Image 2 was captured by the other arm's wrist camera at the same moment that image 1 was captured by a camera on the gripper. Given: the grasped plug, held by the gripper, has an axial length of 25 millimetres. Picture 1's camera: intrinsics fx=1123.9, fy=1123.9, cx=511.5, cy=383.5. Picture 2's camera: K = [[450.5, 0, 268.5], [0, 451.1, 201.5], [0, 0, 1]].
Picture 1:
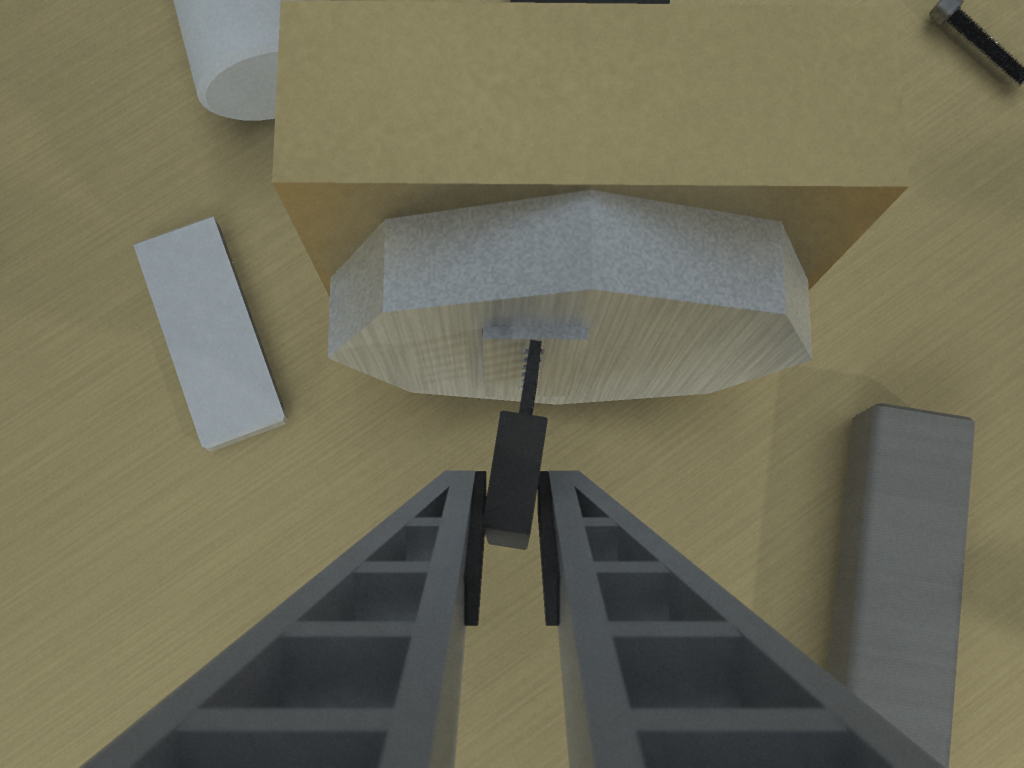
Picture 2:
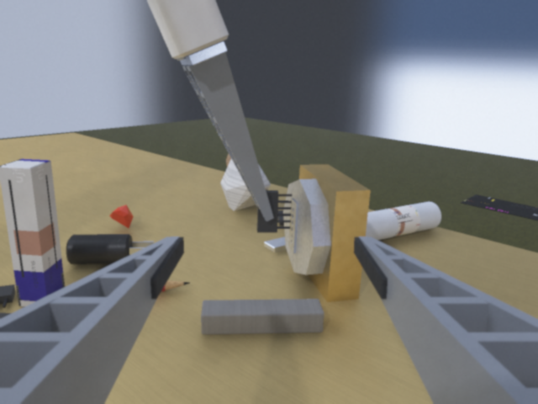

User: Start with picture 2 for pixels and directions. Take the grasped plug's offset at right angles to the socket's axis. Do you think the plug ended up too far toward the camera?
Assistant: Yes

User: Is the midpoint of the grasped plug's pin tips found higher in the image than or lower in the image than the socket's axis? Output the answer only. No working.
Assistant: Higher

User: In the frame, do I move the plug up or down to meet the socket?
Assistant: down

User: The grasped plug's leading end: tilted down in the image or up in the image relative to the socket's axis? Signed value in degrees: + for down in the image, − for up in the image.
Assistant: 3

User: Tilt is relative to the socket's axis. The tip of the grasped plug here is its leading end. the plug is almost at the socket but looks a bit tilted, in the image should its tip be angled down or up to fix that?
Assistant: its tip should be angled up.

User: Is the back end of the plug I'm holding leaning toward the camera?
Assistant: No.

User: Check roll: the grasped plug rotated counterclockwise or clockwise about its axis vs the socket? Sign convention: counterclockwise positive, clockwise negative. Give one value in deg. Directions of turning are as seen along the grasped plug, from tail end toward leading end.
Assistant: 1
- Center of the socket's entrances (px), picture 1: (530, 371)
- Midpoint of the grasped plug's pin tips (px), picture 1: (534, 363)
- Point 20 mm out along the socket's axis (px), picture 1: (531, 502)
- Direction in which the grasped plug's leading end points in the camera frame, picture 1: [0.15, -0.97, 0.20]
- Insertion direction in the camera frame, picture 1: [0.00, -0.98, 0.21]
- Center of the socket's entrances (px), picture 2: (292, 225)
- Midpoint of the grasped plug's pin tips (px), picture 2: (291, 211)
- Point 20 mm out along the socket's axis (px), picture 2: (266, 227)
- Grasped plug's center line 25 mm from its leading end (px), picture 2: (257, 211)
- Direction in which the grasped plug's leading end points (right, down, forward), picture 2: [1.00, 0.00, 0.10]
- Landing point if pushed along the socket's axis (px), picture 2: (292, 211)
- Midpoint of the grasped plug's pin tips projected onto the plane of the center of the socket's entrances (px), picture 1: (534, 353)

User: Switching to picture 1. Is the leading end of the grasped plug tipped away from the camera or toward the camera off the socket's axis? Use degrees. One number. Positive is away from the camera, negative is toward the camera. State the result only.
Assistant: 0
